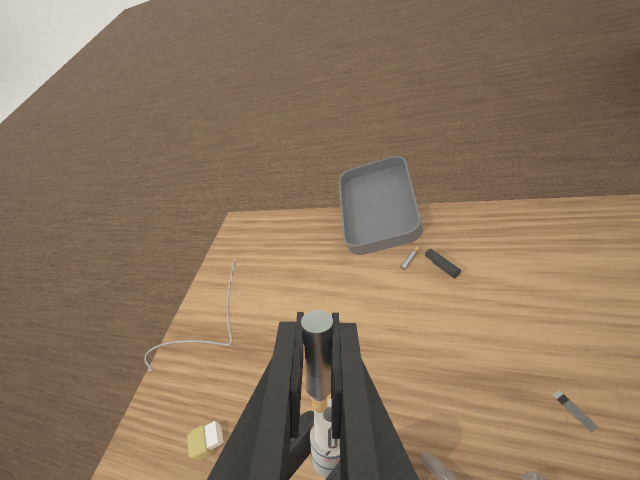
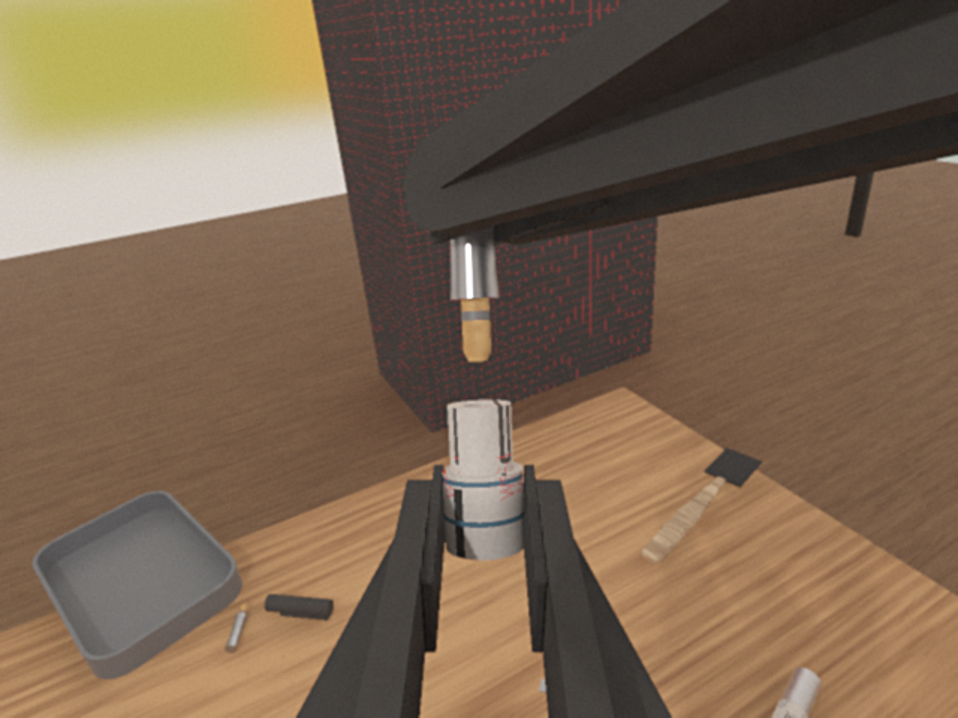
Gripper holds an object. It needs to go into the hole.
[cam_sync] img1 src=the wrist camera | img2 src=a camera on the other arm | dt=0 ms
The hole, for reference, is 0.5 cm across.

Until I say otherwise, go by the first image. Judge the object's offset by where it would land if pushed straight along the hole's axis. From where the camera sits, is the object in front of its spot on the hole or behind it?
in front

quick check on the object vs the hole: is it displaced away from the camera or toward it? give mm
toward the camera, 3.2 mm

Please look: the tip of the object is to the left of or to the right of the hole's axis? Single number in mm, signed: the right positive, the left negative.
-3.3

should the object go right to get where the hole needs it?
yes
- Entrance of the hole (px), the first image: (331, 414)
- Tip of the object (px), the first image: (319, 408)
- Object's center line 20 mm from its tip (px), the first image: (318, 360)
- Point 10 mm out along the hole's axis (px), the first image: (330, 392)
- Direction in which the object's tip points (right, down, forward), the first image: [0.02, 0.84, 0.54]
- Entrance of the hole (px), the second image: (479, 404)
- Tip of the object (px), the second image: (477, 360)
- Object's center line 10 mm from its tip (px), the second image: (474, 297)
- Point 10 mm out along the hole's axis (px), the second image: (476, 344)
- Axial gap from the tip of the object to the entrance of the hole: 7.5 mm
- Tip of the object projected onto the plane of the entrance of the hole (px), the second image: (480, 407)
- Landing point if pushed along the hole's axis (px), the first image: (320, 424)
